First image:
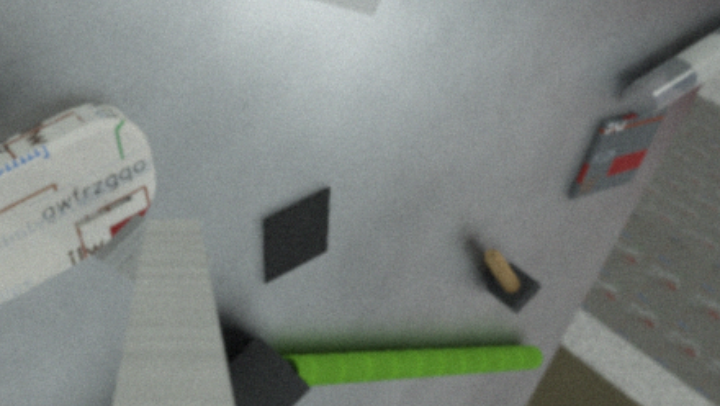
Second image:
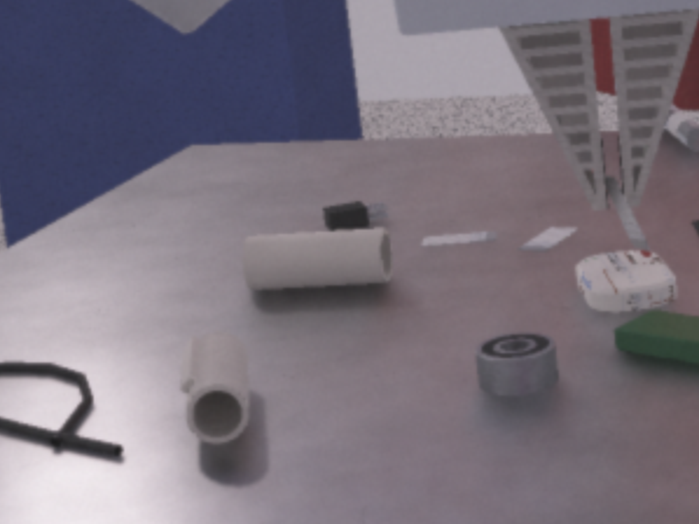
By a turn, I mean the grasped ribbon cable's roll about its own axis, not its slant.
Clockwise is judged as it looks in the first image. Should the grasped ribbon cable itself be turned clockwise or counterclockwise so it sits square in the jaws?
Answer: clockwise

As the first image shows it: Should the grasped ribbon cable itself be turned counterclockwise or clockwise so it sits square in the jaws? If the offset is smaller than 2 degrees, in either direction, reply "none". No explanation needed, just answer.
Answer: clockwise

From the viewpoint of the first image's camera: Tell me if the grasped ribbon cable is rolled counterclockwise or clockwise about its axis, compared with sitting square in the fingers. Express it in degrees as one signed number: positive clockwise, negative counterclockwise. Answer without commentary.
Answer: -26.4

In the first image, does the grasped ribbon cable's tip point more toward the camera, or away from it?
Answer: away
